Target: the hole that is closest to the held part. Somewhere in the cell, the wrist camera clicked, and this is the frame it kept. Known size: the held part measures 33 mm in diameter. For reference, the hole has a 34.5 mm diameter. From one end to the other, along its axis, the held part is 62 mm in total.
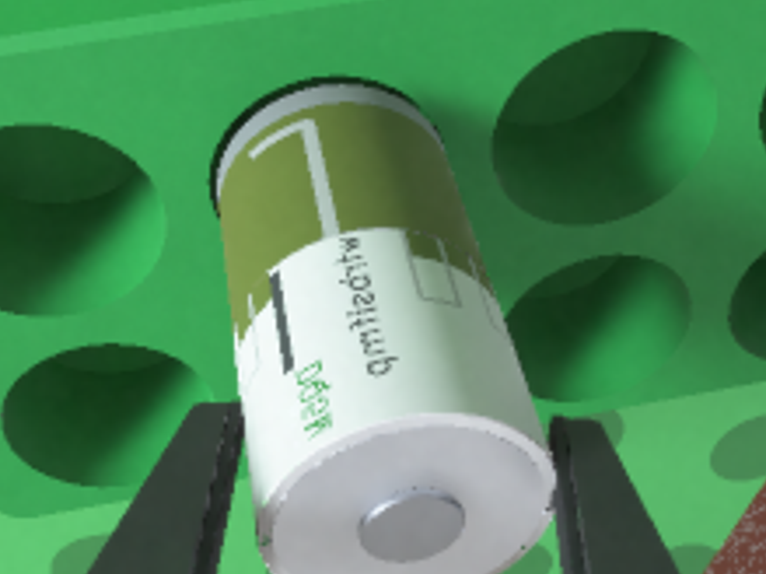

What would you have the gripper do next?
Shift the held part 1 mm further from the camera. Then push it straight in.
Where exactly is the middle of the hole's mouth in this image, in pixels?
(329, 179)
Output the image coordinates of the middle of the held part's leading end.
(333, 183)
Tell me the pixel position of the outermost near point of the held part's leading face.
(311, 86)
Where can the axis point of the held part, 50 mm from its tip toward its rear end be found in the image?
(393, 444)
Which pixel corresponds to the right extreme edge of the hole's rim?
(445, 153)
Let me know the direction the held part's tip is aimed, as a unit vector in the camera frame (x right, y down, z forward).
[-0.18, -0.67, 0.72]
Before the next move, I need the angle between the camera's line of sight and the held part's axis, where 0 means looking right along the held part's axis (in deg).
37 deg
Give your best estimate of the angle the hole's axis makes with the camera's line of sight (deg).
37 deg
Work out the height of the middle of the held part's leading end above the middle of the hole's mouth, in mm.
2 mm
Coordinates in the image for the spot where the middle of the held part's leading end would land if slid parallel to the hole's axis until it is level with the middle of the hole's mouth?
(331, 175)
